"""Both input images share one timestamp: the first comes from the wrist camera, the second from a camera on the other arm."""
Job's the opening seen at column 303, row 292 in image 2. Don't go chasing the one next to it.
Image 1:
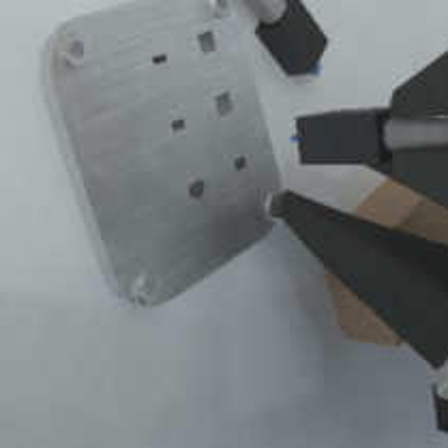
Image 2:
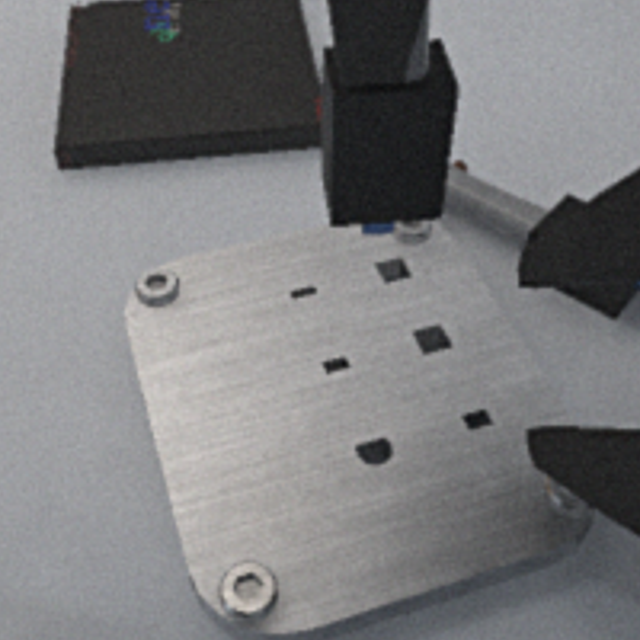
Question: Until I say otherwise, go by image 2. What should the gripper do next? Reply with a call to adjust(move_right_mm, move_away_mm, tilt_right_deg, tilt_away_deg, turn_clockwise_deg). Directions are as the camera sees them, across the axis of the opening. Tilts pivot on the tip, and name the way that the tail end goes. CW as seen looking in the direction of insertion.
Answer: adjust(-8.7, 15.7, 0, 0, -13)
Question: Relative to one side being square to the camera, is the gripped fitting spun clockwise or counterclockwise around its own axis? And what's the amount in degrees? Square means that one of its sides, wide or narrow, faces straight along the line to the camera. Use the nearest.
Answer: Unclear from this view: probably between 4° clockwise and 37° counterclockwise. I'd look again from closer, or from another side.
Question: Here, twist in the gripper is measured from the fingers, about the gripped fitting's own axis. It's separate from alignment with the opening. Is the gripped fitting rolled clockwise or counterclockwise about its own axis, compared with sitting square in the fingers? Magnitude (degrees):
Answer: Hard to tell from this view: probably between 10° clockwise and 20° counterclockwise. I'd look again from closer, or from another side.
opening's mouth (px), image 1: (159, 59)
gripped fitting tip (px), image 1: (296, 137)
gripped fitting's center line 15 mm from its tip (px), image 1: (368, 134)
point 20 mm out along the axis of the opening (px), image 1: (232, 47)
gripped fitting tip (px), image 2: (377, 231)
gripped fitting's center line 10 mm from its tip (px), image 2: (382, 155)
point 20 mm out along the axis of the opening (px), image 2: (301, 181)
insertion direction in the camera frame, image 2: [0.02, 0.69, 0.72]
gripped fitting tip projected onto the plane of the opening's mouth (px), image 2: (366, 384)
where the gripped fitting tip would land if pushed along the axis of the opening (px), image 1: (193, 140)
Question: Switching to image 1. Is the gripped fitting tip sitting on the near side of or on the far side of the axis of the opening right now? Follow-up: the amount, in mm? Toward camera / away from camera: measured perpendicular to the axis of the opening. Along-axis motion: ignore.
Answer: 7 mm to the far side
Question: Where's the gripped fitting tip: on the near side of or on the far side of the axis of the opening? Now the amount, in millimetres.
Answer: 7 mm to the far side
